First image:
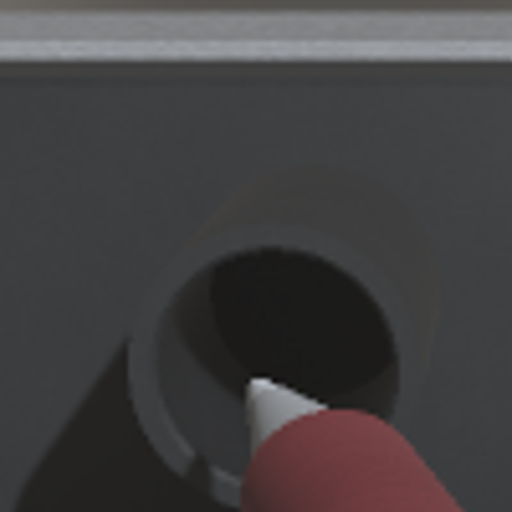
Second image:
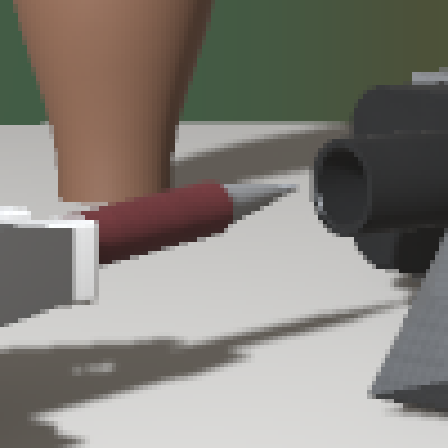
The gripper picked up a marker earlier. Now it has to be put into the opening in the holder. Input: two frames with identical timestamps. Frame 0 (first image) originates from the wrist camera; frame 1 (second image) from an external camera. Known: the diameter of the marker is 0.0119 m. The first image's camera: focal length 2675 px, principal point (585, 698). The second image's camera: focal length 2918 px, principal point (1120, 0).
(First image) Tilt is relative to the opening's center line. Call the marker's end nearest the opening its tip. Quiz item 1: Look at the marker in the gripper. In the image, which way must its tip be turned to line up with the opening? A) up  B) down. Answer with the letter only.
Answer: B
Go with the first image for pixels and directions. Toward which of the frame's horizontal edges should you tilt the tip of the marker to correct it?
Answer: Toward the bottom edge
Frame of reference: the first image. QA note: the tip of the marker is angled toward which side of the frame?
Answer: Left
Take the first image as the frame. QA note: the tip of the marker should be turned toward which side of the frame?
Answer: Right
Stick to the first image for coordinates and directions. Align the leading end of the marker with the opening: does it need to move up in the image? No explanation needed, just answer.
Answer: No
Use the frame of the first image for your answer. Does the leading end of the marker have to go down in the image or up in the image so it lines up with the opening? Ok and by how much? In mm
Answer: Down, 1.3 mm
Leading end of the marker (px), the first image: (257, 385)
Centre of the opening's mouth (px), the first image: (275, 371)
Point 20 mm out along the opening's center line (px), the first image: (246, 426)
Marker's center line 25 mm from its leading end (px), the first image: (322, 484)
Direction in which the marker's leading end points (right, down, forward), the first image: [-0.28, -0.36, 0.89]
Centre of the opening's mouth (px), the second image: (341, 187)
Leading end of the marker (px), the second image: (296, 186)
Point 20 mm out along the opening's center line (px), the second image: (266, 195)
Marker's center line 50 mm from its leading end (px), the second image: (143, 225)
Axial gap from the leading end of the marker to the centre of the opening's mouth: 12.0 mm
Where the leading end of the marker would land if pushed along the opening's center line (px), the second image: (341, 182)
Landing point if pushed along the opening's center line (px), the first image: (273, 354)
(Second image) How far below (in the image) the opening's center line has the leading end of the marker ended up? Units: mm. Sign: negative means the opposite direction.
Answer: -1.3
